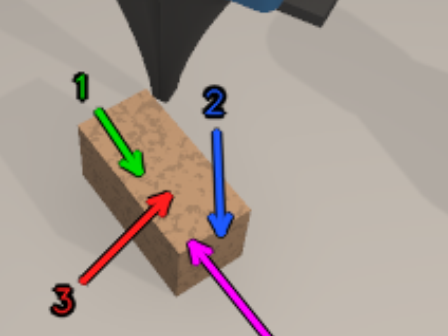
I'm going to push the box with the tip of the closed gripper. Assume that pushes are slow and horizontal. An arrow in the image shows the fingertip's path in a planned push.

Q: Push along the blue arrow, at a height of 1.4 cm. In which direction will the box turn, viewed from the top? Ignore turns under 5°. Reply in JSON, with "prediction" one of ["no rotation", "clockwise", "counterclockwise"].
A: {"prediction": "clockwise"}

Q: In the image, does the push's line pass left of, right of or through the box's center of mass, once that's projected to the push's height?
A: Right of it

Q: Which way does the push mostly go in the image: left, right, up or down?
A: down

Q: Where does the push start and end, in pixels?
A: From [216, 132] to [221, 233]
